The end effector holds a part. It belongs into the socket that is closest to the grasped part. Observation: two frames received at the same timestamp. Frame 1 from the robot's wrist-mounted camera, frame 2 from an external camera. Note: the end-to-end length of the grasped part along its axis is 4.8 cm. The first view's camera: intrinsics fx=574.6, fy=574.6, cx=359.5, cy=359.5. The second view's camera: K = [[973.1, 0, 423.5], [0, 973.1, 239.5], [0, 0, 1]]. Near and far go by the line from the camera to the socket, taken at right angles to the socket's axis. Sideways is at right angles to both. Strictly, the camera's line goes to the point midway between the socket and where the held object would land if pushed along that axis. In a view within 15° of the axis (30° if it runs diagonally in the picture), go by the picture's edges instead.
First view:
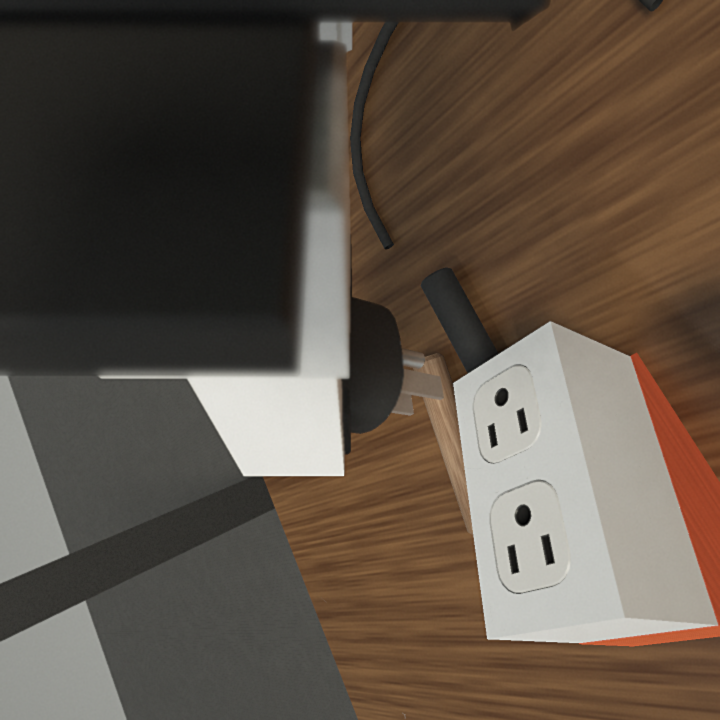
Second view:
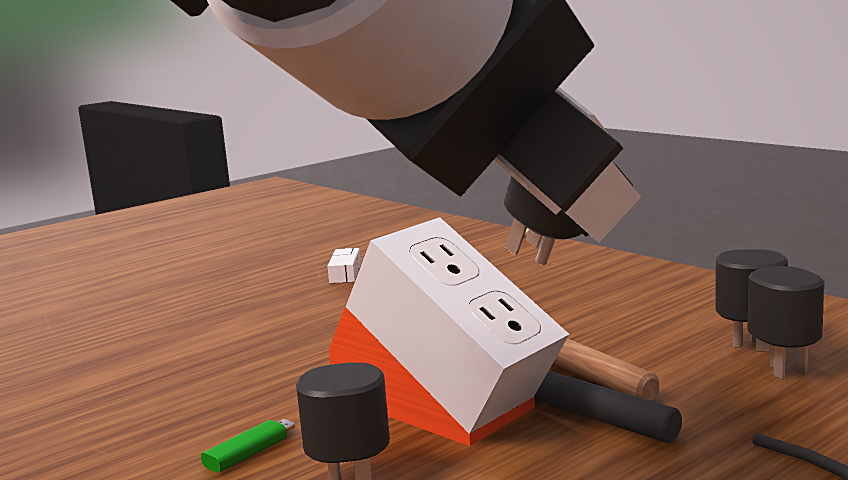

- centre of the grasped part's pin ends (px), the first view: [423, 379]
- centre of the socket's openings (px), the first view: [504, 413]
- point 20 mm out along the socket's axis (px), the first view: [457, 398]
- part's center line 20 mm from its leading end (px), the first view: [365, 368]
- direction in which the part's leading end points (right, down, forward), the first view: [0.82, 0.17, 0.55]
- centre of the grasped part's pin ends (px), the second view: [530, 254]
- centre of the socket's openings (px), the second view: [505, 316]
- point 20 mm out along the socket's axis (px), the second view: [522, 282]
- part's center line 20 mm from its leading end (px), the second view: [545, 213]
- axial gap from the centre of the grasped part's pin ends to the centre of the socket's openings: 37 mm
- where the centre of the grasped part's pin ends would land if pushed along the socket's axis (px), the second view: [497, 319]
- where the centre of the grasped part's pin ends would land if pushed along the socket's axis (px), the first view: [515, 409]

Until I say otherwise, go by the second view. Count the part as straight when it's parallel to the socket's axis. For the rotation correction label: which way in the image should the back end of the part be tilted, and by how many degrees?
Right, 6°

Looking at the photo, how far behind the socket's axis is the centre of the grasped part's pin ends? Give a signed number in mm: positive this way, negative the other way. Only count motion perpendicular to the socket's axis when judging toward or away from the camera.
-4

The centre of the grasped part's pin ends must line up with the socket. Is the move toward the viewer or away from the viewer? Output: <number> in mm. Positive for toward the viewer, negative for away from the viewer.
-4

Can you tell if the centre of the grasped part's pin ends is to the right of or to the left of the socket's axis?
left

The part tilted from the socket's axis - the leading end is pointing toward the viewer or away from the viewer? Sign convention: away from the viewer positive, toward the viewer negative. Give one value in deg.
-2

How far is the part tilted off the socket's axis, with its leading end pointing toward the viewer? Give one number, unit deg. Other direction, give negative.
2

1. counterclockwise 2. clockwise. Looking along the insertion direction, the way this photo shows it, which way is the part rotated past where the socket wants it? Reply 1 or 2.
2

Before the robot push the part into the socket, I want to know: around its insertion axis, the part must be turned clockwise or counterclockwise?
Counterclockwise

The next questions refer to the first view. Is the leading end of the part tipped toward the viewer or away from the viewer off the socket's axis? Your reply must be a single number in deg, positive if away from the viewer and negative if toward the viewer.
4
